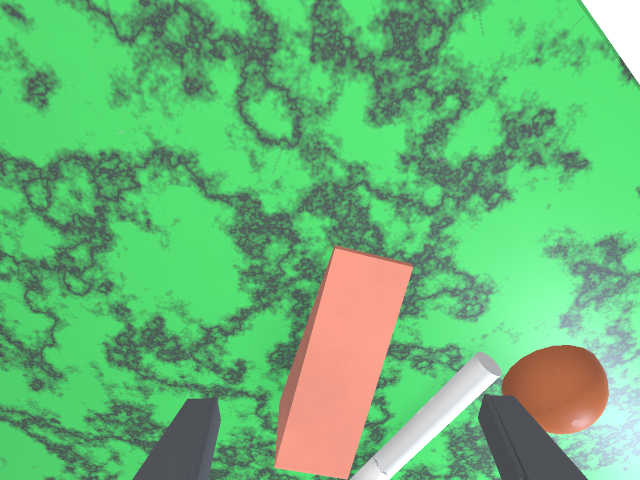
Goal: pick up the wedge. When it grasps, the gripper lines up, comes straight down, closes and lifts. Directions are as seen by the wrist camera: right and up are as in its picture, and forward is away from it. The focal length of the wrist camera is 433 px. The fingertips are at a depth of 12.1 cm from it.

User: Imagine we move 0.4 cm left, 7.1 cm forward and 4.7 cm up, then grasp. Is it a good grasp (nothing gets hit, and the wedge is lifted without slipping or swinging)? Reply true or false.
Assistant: false

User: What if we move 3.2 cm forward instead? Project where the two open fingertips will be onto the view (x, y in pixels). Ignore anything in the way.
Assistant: (240, 372) and (446, 370)
